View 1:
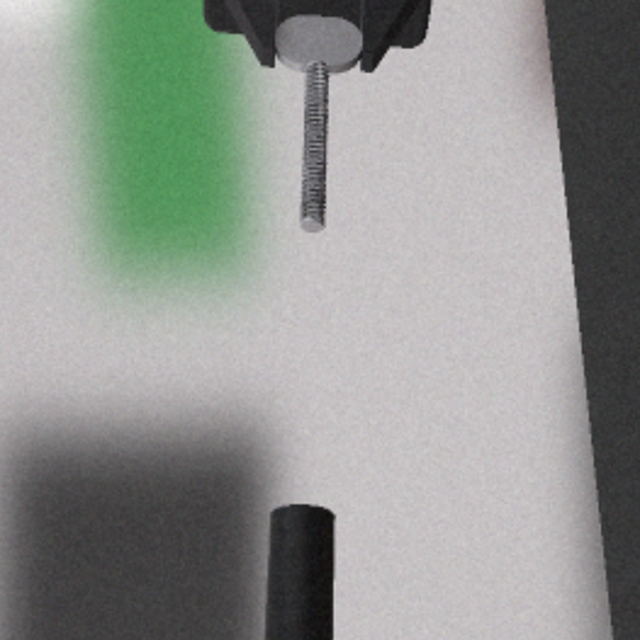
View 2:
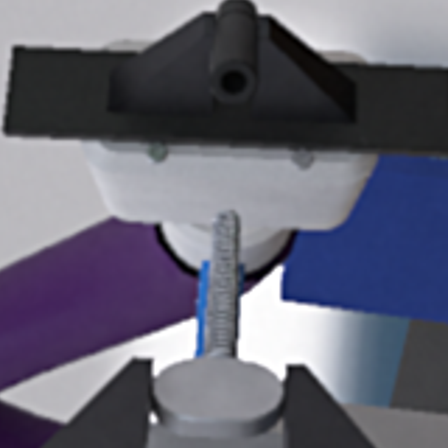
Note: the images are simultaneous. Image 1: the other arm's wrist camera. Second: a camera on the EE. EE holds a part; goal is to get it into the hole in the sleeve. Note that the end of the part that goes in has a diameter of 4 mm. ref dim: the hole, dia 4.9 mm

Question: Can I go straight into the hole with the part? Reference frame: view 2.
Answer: Yes. It's lined up and straight, so slide it straight in.
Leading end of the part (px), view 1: (312, 226)
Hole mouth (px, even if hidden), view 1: (302, 512)
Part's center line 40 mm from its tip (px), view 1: (319, 26)
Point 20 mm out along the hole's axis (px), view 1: (307, 377)
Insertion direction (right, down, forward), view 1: [-0.01, 0.92, -0.39]
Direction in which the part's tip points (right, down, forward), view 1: [-0.01, 0.92, -0.39]
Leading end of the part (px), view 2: (226, 220)
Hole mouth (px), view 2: (233, 82)
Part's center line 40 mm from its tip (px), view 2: (216, 421)
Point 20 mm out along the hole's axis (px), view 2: (231, 135)
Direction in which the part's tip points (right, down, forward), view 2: [-0.02, -0.40, 0.91]
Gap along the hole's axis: 45.3 mm
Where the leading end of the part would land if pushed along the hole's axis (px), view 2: (233, 82)
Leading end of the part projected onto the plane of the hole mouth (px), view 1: (302, 512)
